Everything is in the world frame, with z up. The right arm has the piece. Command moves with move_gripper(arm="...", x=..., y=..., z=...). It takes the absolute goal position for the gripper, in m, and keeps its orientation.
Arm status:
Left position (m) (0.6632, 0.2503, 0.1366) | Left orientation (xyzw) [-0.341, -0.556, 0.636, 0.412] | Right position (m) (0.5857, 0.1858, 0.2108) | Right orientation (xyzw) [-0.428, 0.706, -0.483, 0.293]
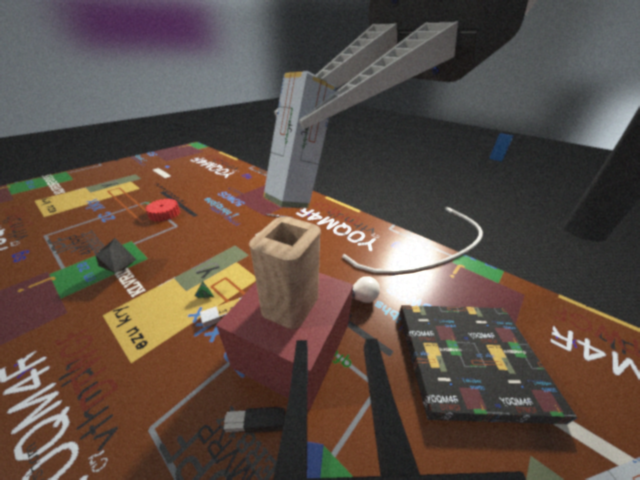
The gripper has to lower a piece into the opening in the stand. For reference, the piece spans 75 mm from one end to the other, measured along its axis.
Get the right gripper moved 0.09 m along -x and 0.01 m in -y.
move_gripper(arm="right", x=0.4957, y=0.1758, z=0.2108)
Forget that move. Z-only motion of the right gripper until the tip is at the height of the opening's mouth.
move_gripper(arm="right", x=0.5857, y=0.1858, z=0.1873)
